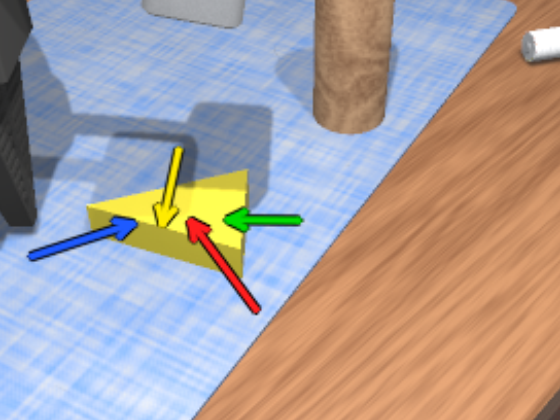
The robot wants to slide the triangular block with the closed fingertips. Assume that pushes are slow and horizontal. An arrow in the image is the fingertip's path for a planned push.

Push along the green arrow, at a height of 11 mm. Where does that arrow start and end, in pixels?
From (298, 220) to (228, 219)

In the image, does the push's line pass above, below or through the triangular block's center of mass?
Through it

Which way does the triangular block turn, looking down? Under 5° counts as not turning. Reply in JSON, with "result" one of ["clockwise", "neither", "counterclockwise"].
{"result": "neither"}
